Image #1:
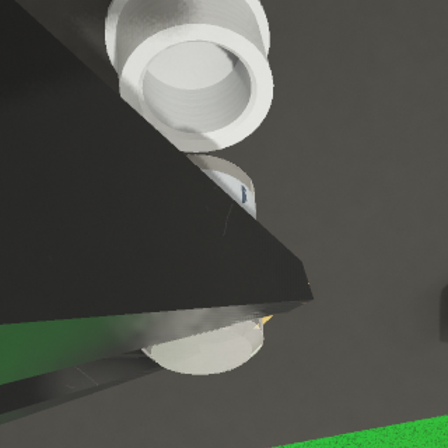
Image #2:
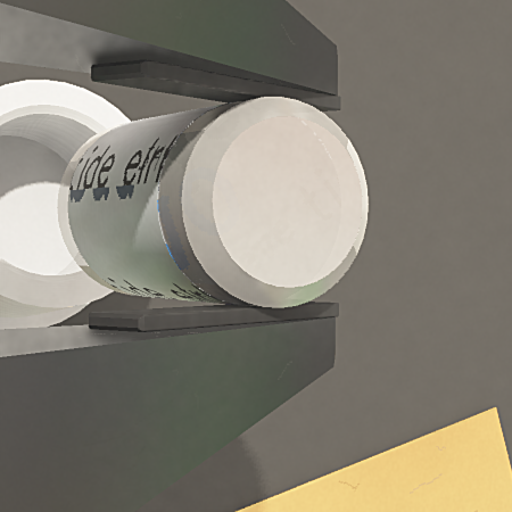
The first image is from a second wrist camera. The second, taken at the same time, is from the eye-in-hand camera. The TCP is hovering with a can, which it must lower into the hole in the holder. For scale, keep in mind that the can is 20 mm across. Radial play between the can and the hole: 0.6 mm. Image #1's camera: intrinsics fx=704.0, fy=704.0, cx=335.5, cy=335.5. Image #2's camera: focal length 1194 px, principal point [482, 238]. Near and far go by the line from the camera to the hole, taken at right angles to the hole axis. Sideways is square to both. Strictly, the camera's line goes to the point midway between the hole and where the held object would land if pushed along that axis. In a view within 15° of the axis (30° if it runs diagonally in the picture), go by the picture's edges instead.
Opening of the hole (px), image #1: [198, 93]
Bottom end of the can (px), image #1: [199, 185]
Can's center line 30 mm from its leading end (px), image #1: [201, 324]
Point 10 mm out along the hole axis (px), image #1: [204, 127]
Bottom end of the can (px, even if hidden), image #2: [137, 209]
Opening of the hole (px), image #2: [54, 192]
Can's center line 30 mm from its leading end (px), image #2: [263, 203]
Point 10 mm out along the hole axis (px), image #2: [83, 179]
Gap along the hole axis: 19.9 mm
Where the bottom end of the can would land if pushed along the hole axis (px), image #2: [72, 232]
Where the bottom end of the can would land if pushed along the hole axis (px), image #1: [188, 115]
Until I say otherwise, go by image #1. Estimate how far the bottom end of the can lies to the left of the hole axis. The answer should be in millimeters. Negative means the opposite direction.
2.6
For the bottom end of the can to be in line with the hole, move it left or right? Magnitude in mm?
Right, 2.6 mm
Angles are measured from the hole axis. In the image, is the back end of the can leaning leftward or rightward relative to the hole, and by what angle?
Leftward, 6°
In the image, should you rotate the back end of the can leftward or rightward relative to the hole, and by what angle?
Rightward, 6°
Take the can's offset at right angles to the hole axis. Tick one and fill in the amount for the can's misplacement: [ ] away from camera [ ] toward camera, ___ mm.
Away from camera, 4.8 mm
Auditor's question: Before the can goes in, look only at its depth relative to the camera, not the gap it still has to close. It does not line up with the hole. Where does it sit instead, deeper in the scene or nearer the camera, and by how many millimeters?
Deeper in the scene, 4.8 mm
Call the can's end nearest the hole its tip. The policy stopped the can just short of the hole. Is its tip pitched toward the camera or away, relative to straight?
Its tip is pitched toward the camera.
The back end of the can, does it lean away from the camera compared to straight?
Yes
